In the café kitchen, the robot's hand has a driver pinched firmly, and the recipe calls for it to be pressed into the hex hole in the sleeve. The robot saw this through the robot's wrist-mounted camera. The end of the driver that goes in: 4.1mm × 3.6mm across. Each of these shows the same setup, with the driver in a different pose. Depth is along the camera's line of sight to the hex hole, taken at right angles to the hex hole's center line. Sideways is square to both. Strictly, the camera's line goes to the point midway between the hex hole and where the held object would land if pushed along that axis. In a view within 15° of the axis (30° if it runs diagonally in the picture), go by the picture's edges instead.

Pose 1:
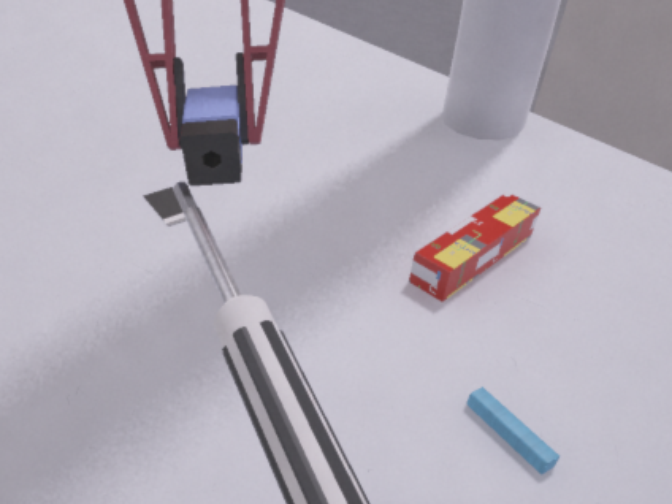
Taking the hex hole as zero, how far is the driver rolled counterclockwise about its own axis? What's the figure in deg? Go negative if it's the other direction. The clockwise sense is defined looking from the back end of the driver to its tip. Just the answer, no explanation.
18
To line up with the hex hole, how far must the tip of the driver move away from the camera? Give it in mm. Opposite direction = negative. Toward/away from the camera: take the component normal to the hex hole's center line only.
-7
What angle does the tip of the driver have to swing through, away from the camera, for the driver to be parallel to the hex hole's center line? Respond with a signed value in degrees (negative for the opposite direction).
1
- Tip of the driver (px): [180, 187]
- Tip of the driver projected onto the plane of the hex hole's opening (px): [181, 182]
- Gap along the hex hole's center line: 2 mm

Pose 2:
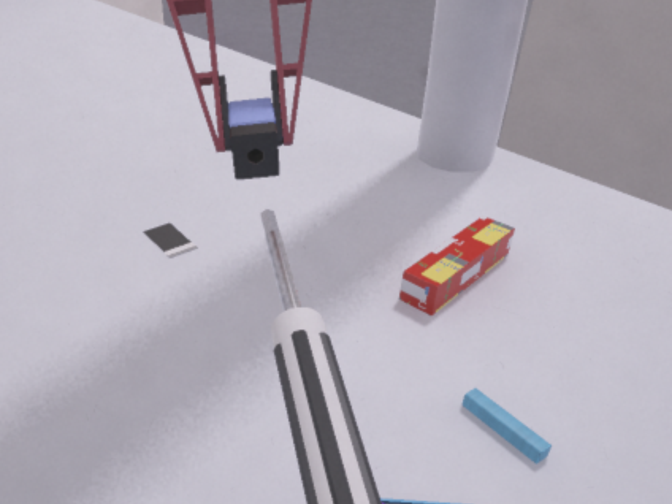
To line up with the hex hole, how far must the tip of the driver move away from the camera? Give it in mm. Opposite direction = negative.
-4
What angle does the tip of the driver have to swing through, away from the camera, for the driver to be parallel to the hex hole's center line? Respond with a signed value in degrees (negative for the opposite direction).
1
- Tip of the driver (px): [267, 214]
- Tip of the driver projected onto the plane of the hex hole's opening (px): [261, 170]
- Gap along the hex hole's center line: 23 mm

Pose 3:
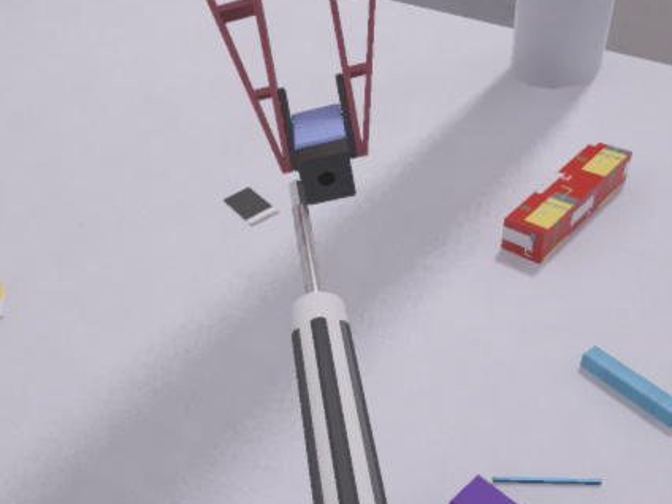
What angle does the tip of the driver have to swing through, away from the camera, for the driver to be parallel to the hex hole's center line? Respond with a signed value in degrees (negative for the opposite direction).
1
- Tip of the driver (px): [295, 185]
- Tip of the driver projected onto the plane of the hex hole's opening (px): [295, 181]
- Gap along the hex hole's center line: 2 mm

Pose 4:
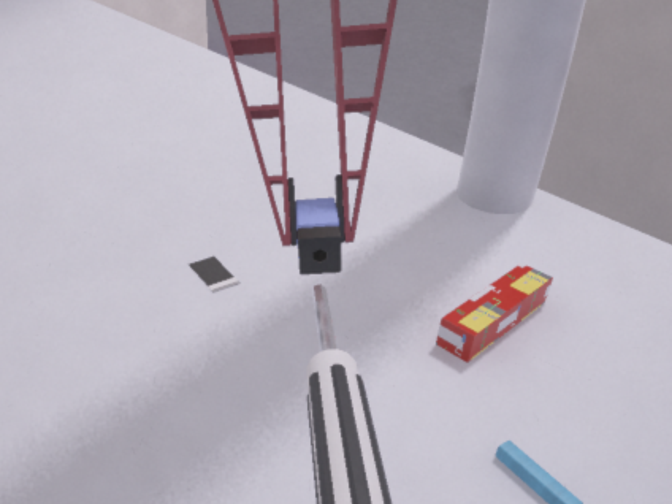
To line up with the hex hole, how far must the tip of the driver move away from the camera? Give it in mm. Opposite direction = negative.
3
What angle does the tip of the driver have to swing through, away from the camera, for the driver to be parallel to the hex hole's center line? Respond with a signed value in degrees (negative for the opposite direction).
-14
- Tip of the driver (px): [318, 290]
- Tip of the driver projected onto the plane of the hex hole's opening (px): [314, 248]
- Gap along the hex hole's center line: 20 mm

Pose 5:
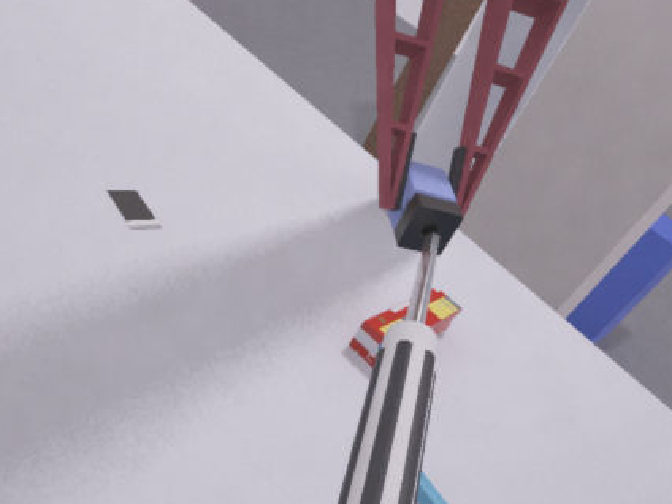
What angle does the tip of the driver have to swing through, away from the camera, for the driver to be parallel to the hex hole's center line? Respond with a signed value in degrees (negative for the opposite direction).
-13
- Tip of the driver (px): [432, 238]
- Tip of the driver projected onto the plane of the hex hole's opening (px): [430, 231]
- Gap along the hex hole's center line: 3 mm

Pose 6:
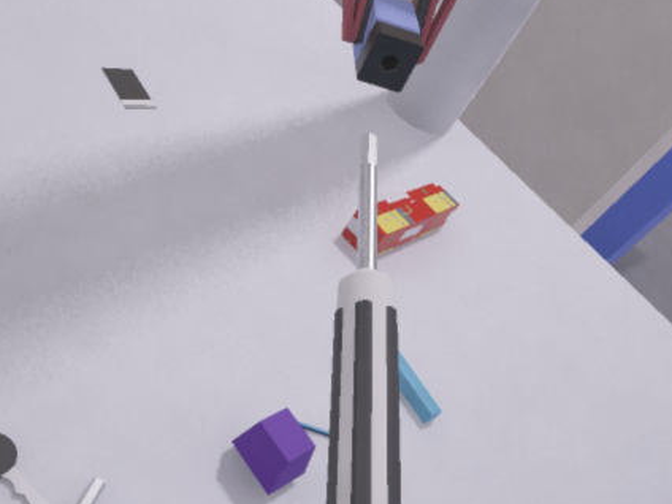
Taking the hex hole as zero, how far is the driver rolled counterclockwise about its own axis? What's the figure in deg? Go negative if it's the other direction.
22
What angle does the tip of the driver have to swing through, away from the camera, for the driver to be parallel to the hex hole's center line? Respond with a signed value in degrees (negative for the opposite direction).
4
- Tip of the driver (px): [368, 139]
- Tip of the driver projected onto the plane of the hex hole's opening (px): [359, 68]
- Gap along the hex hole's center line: 30 mm

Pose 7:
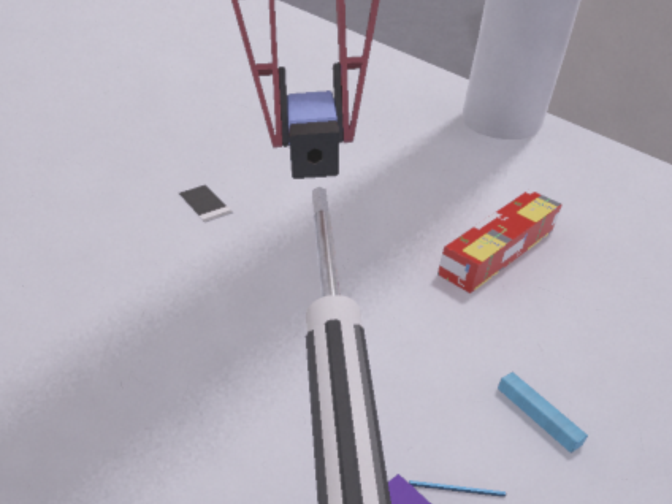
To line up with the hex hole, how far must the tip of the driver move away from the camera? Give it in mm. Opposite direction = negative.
0
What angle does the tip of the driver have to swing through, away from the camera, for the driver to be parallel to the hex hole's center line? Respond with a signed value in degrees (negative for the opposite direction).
0
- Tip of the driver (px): [319, 192]
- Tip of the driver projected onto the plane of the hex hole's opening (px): [314, 156]
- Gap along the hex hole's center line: 16 mm

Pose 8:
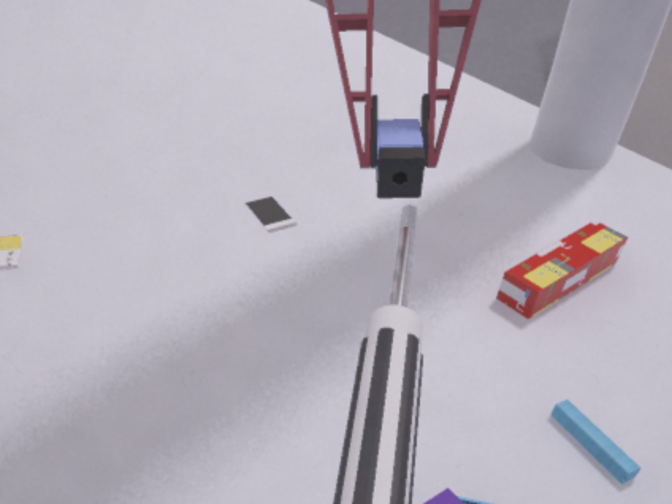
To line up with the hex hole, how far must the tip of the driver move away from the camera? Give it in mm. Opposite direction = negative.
9
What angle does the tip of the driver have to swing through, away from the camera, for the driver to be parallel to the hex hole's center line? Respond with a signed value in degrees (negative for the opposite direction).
-3
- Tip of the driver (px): [409, 210]
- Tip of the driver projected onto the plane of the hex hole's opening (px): [403, 152]
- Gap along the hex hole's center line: 28 mm
